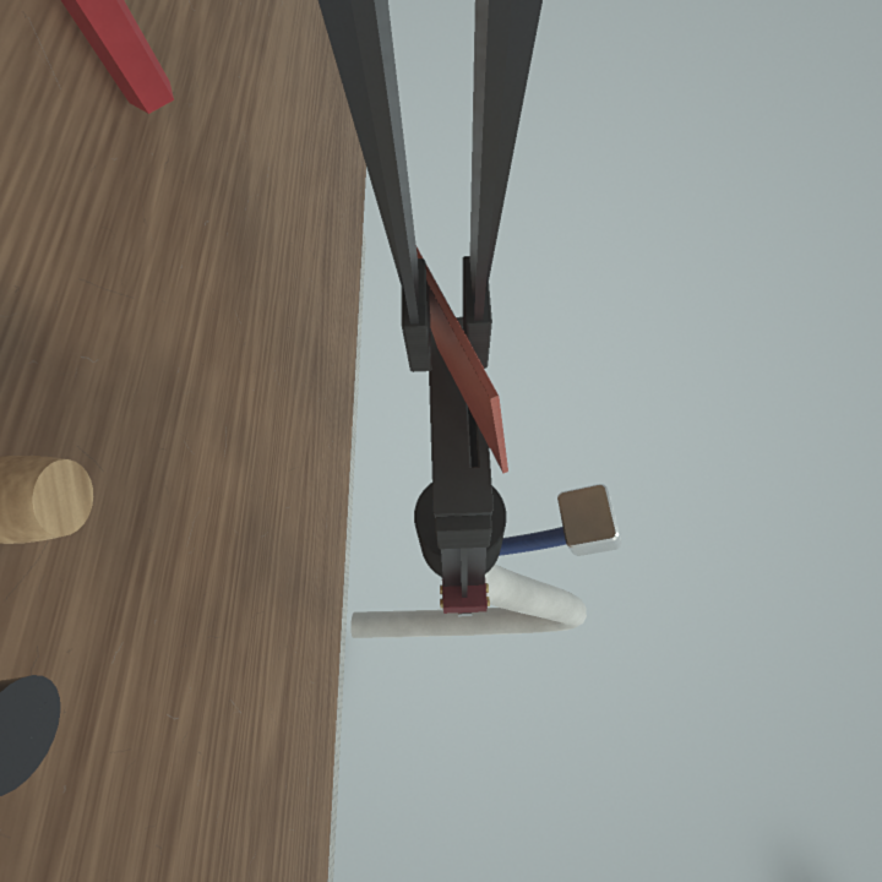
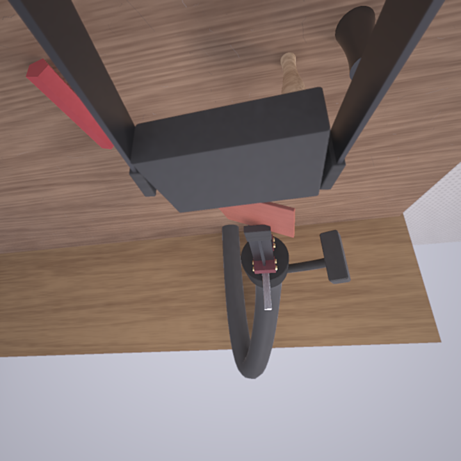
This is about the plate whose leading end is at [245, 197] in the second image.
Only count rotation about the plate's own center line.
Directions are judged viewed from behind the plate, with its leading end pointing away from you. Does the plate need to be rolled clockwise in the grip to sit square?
Yes
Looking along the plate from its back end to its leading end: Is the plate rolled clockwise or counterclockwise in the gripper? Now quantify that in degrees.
Counterclockwise, 22.4°
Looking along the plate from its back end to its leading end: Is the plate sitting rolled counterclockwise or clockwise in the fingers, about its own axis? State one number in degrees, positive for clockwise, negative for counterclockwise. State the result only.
-22.4
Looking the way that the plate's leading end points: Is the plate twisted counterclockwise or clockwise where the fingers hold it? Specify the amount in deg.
Counterclockwise, 22.4°
